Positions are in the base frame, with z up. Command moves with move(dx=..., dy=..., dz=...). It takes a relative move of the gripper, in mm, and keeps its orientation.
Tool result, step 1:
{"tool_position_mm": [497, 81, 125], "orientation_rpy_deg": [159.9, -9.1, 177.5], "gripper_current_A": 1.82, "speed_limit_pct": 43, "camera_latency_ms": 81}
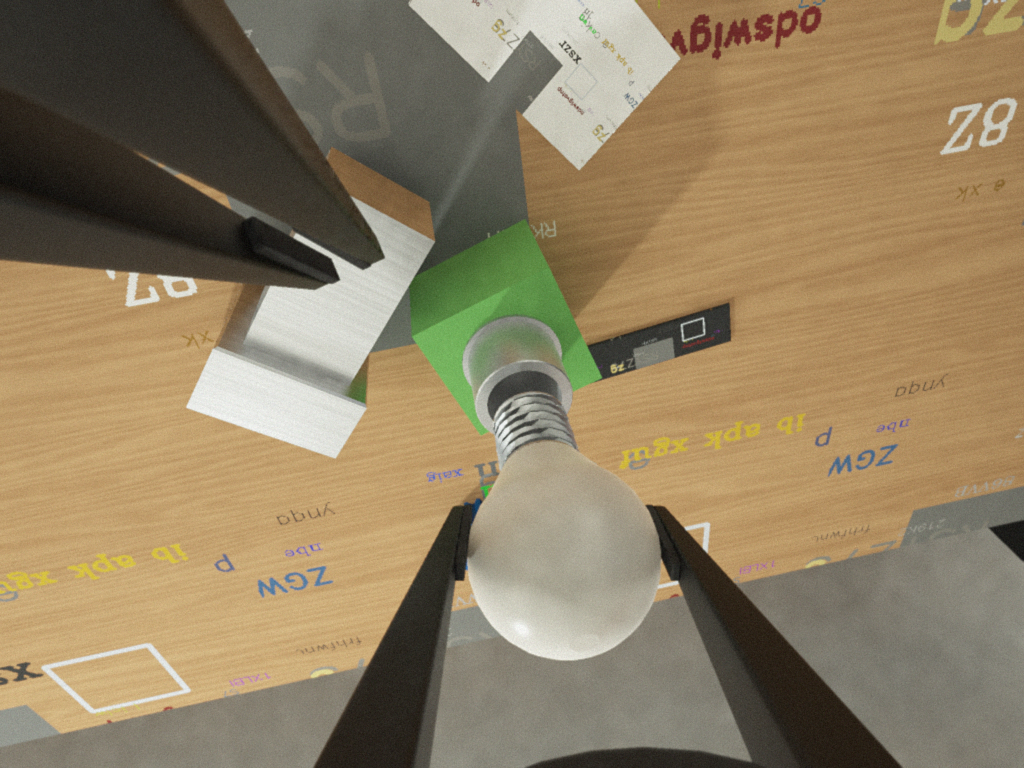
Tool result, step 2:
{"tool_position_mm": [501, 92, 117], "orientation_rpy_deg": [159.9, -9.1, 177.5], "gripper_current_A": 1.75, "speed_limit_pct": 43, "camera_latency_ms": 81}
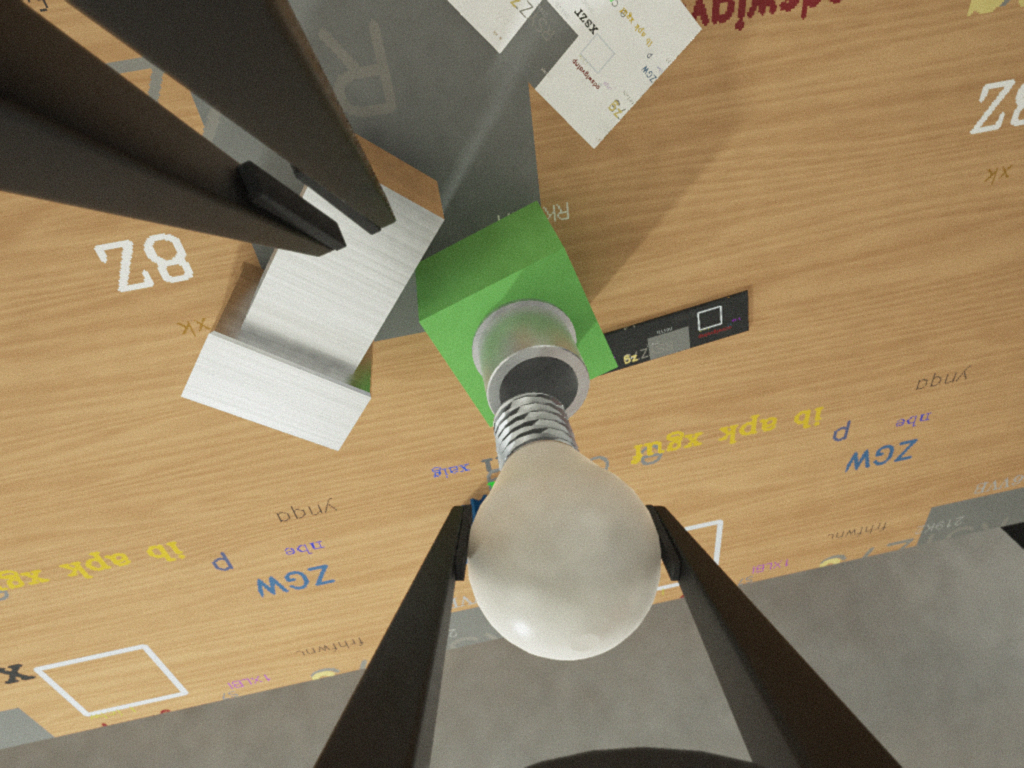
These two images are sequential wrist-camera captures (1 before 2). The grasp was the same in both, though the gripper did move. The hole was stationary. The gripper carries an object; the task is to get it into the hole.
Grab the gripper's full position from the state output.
[501, 92, 117]
